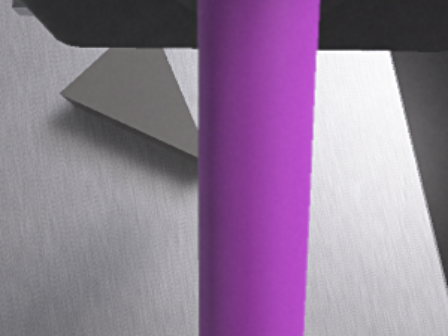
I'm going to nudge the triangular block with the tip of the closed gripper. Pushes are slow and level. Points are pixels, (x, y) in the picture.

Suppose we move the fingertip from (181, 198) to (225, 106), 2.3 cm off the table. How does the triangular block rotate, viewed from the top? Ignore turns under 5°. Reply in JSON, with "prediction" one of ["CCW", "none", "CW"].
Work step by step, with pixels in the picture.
In the picture, it goes mostly up.
The center of mass is at (144, 96).
The push's line passes right of the center of mass.
Pushing up, right of the center of mass, turns it counterclockwise.
Answer: {"prediction": "CCW"}
